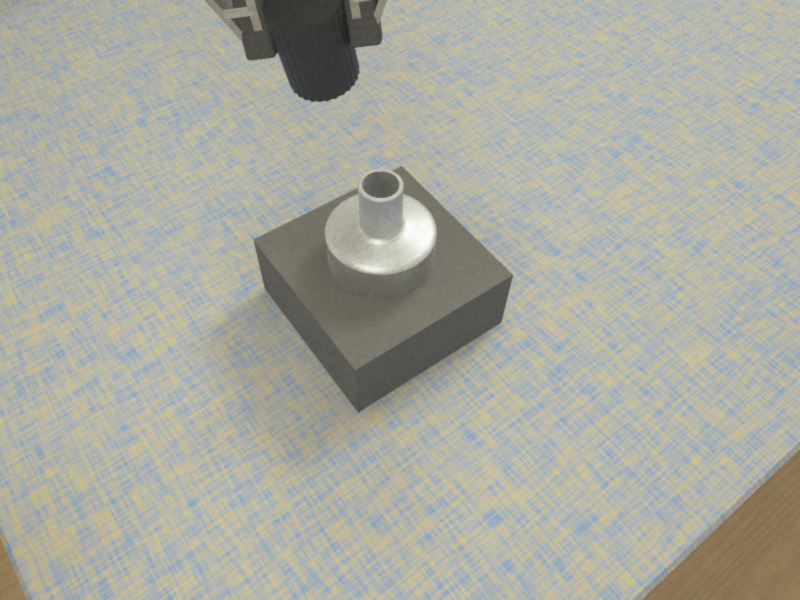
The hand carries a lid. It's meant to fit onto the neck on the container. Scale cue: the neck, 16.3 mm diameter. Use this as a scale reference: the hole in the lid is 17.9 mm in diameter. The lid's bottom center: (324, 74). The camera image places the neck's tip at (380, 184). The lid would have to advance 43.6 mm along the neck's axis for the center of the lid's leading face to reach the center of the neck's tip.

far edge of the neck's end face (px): (379, 168)
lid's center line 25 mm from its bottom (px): (303, 7)
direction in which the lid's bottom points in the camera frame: [0.14, 0.44, 0.89]
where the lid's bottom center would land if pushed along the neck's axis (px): (332, 177)

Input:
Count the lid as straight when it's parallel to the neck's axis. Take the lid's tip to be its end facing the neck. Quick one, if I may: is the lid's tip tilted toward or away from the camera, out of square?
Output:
Away

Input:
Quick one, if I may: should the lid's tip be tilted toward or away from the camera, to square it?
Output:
Toward

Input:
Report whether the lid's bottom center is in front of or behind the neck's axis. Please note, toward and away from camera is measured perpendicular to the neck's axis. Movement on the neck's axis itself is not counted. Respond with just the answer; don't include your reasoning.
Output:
behind

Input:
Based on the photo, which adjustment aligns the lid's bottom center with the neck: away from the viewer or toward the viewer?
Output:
toward

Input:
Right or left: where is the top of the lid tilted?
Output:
left

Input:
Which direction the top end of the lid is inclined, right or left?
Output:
It is inclined to the left.

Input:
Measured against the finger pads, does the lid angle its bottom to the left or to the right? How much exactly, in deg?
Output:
0.0°
